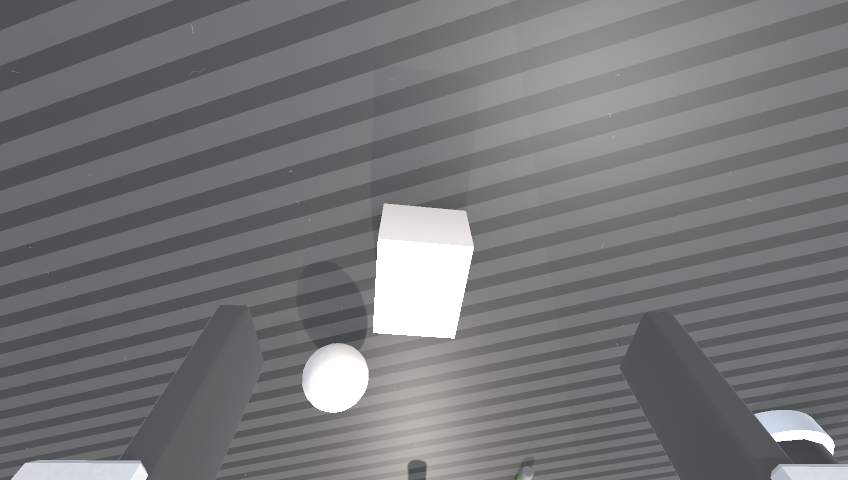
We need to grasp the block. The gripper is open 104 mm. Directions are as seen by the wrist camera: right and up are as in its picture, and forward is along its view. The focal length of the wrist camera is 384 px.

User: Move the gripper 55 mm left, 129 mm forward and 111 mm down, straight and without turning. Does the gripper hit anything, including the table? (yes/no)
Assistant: no
